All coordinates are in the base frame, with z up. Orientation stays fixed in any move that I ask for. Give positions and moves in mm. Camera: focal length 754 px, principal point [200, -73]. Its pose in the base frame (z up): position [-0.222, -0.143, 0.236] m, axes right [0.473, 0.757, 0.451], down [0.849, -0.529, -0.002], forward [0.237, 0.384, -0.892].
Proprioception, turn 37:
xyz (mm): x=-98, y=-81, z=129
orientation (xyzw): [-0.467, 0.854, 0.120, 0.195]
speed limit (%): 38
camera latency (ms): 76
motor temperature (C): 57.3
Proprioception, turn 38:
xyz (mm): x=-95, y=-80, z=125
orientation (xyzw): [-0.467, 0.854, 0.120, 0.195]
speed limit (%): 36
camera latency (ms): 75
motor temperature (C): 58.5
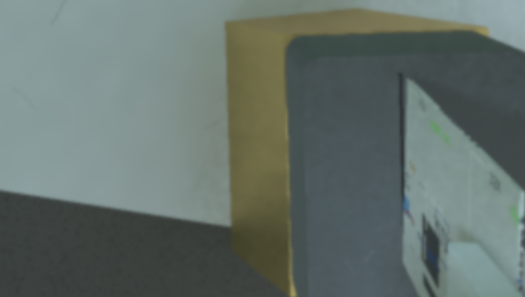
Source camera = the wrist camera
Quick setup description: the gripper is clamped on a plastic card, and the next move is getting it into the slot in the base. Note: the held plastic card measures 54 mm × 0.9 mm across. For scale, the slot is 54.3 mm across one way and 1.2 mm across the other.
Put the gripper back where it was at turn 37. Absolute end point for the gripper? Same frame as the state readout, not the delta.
x=-98, y=-81, z=129
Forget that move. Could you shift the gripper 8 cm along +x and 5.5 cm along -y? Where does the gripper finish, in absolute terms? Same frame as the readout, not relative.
x=-15, y=-135, z=125
